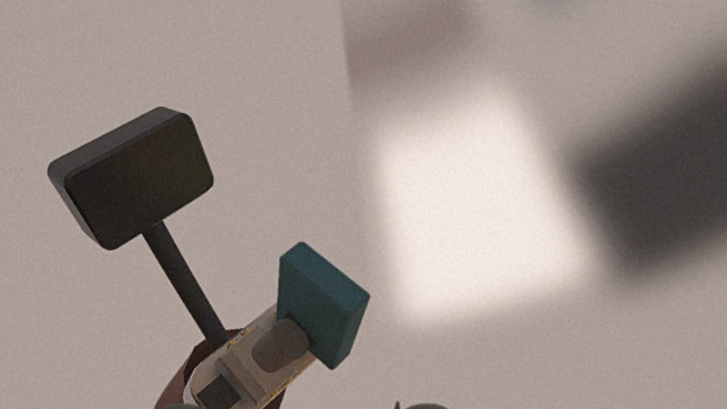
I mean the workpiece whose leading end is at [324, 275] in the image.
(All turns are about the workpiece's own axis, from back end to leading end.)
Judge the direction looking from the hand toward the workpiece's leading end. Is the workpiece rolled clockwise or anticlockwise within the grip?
clockwise
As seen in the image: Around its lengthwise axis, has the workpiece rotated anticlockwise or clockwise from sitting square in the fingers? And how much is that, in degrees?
anticlockwise, 2 degrees
